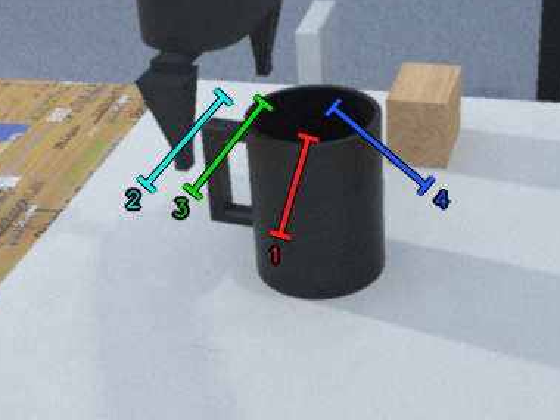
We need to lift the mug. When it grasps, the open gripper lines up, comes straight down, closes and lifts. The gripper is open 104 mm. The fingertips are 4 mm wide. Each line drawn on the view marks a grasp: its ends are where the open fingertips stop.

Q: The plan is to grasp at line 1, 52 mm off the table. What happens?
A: It's held firmly, and lifts cleanly.
